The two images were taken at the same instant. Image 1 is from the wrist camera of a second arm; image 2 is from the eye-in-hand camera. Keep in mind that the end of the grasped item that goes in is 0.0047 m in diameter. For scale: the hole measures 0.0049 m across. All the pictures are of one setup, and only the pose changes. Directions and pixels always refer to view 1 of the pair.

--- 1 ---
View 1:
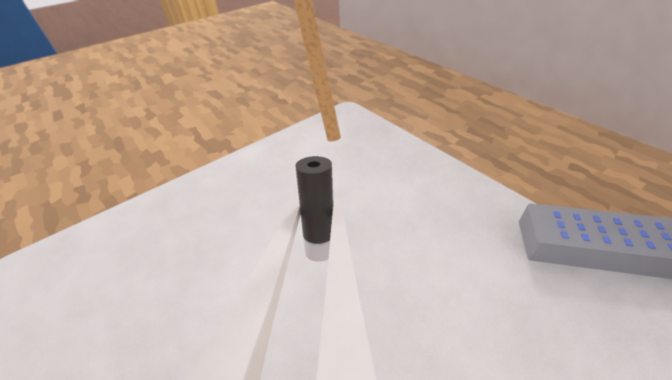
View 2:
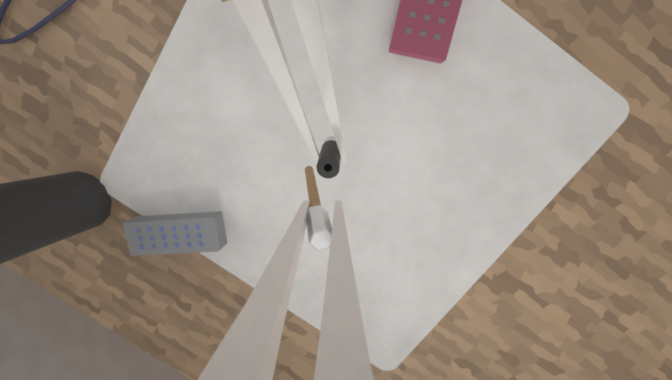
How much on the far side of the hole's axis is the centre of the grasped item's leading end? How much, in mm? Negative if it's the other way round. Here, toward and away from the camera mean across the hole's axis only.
-6.6
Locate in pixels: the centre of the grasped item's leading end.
(334, 138)

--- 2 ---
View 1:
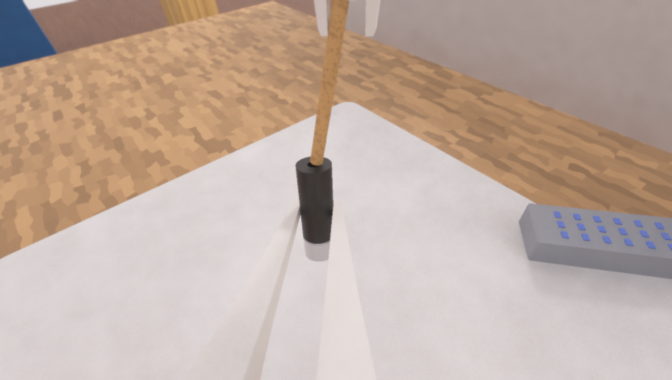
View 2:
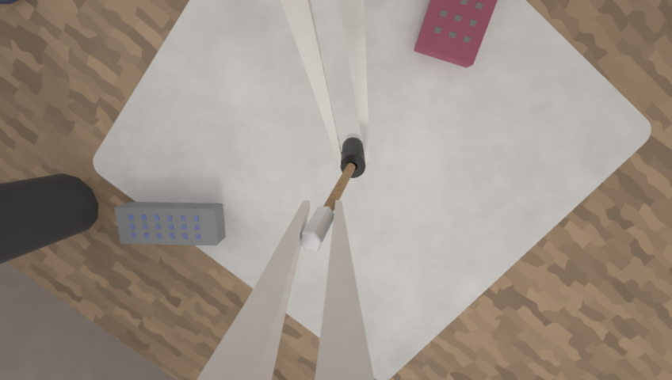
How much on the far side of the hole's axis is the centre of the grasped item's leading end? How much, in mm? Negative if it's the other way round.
-0.3
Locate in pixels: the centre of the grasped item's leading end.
(316, 161)

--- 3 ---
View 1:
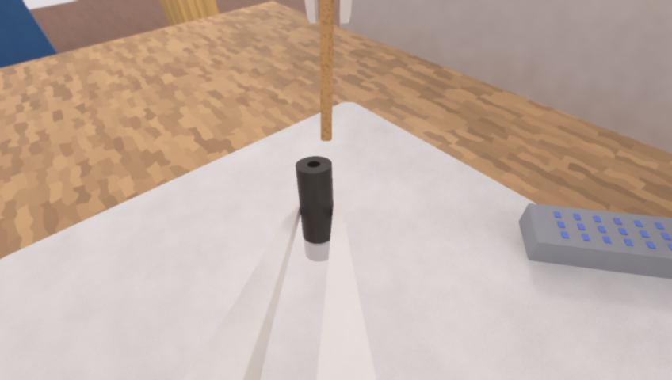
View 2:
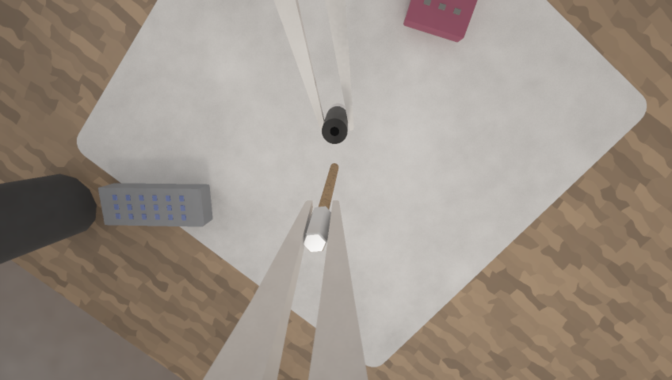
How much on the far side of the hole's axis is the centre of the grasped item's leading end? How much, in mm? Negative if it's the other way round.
18.3
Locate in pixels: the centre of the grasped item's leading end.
(326, 139)

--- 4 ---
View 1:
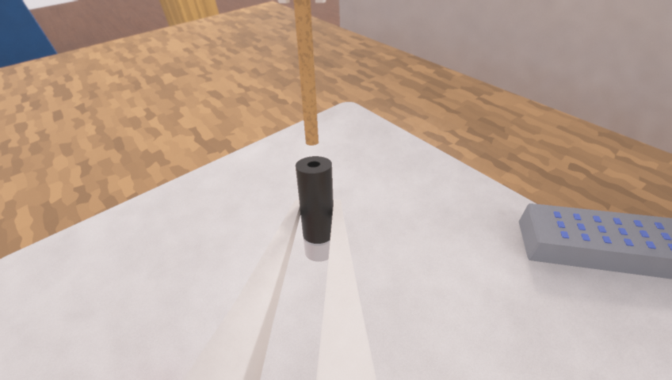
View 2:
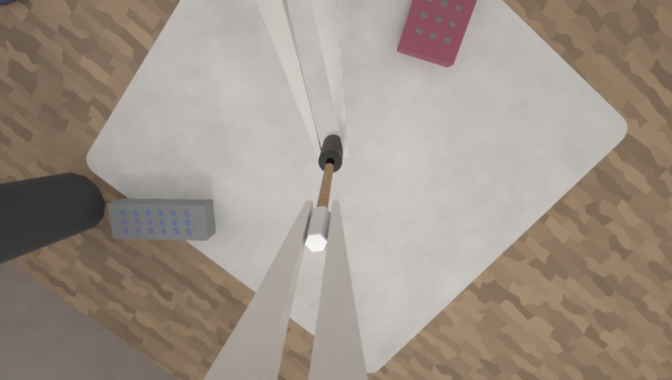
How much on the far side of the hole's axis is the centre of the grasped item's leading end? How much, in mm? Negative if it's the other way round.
0.0
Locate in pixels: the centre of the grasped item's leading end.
(312, 142)
